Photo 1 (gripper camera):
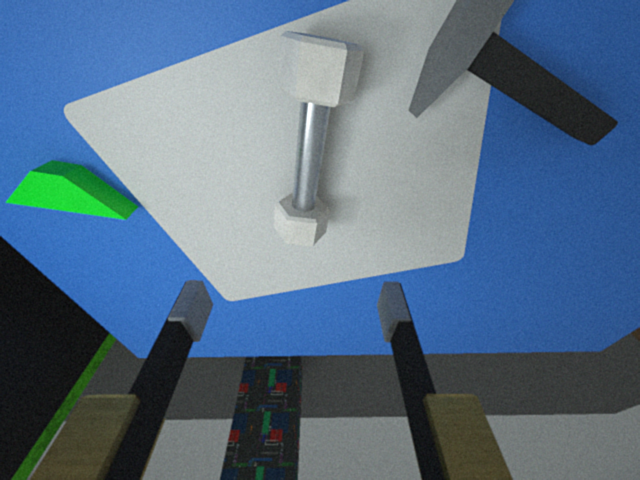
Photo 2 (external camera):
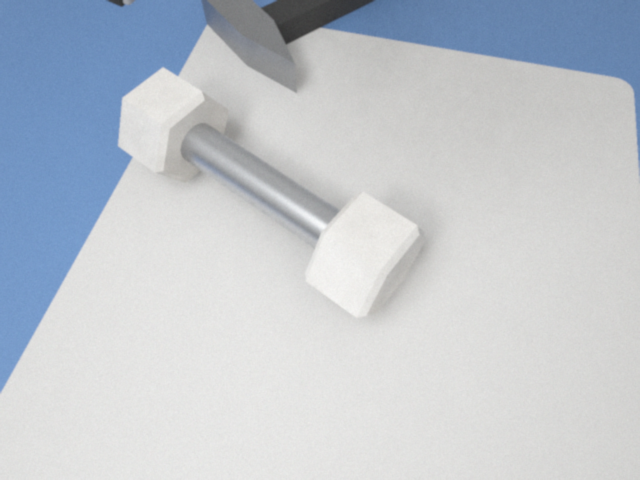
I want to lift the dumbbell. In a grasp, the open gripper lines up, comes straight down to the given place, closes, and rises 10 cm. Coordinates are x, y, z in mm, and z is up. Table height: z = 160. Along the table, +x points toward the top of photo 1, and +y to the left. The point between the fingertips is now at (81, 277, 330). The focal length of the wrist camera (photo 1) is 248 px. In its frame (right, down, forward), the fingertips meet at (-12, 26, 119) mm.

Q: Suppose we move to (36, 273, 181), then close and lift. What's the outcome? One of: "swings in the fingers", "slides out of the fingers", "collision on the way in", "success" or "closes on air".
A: swings in the fingers

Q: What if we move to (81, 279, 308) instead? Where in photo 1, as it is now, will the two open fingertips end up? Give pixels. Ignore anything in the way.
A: (217, 260) and (367, 261)

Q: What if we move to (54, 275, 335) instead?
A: (223, 330) and (376, 330)
